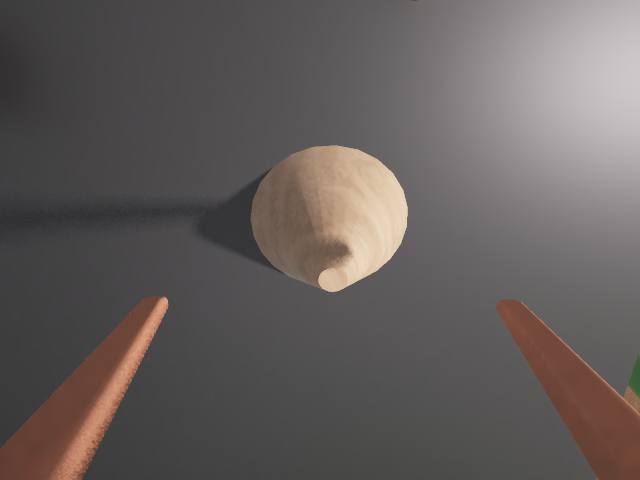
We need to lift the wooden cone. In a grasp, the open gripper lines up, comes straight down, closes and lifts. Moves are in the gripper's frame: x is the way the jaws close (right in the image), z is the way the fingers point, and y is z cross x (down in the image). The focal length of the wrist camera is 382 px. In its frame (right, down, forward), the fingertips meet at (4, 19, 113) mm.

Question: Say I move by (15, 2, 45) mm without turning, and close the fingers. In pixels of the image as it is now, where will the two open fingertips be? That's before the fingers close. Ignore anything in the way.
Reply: (244, 234) and (486, 237)

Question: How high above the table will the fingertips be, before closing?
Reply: 30 mm

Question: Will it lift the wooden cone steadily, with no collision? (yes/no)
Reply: no

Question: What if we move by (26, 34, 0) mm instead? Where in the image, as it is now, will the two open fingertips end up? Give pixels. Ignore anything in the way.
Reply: (263, 381) and (547, 382)
